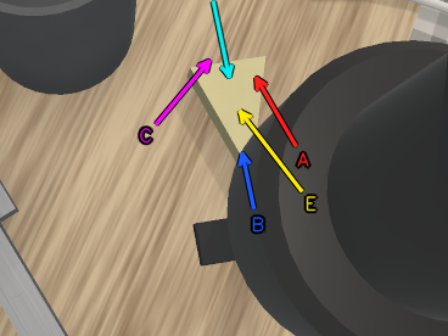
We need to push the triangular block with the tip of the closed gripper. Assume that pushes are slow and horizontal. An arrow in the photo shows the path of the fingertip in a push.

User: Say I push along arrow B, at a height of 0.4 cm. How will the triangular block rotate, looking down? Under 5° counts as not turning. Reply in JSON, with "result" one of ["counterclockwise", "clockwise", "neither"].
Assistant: {"result": "neither"}
